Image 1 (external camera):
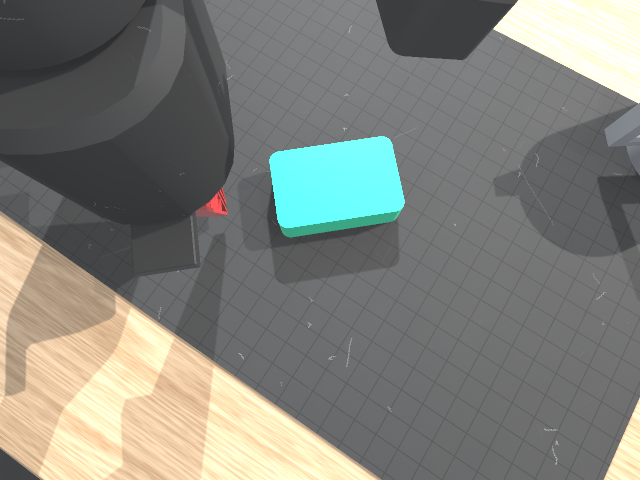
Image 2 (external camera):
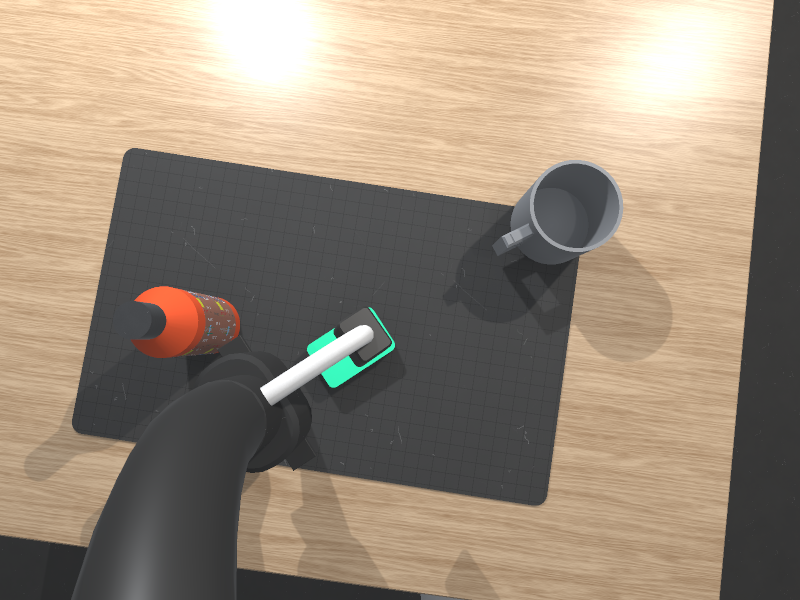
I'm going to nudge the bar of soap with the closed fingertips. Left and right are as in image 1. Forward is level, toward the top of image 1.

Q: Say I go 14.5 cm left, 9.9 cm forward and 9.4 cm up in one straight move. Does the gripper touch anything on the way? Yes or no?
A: Yes
